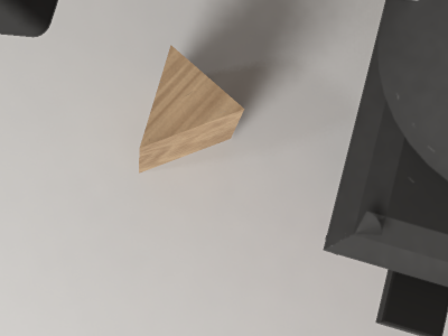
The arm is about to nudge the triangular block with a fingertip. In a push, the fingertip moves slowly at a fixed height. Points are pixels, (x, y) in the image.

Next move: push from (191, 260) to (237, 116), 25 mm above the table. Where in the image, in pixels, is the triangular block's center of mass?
(181, 116)

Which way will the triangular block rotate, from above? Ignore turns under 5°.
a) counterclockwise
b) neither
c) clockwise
a
